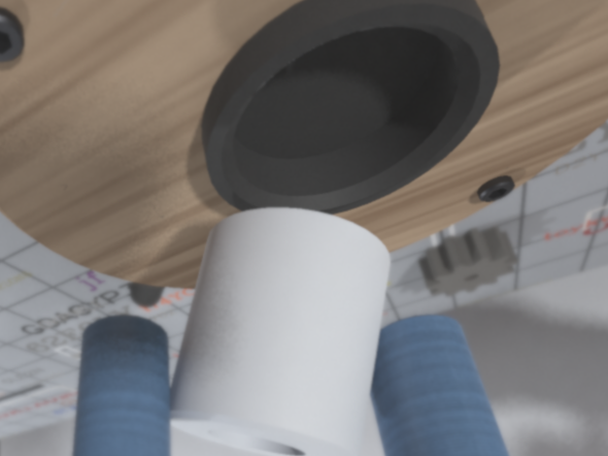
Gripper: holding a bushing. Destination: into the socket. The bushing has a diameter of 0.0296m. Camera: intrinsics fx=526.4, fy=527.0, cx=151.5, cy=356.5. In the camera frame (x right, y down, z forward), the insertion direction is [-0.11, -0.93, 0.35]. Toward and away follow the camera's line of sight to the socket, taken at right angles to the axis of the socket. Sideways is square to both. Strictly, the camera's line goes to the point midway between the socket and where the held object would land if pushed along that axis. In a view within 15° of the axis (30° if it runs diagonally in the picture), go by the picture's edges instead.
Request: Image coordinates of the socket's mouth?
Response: (342, 137)

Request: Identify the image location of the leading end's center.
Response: (294, 257)

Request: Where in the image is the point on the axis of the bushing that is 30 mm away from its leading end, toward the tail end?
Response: (257, 432)

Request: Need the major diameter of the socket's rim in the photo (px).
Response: 246 px

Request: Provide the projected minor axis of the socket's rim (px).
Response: 138 px

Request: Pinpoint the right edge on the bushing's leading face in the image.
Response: (390, 259)

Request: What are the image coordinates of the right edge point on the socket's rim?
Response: (462, 92)

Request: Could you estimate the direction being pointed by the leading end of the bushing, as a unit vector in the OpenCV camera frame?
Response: [0.25, -0.94, 0.23]

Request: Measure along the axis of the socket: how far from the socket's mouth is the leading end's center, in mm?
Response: 10.5 mm

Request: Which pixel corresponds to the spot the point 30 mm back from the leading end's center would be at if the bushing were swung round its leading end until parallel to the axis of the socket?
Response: (336, 433)

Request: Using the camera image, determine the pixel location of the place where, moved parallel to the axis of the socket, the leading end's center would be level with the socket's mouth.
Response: (281, 204)

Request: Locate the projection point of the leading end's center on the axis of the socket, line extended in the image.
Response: (360, 197)

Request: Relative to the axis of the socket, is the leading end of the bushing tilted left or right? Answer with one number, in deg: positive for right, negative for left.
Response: 22

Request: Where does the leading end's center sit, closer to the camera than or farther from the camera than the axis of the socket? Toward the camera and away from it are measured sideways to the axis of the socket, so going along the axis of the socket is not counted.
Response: Farther

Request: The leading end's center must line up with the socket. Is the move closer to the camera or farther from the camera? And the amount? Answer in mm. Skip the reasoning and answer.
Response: Closer, 11.3 mm

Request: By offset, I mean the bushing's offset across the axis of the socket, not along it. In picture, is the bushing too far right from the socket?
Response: No

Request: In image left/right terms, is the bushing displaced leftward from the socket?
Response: Yes
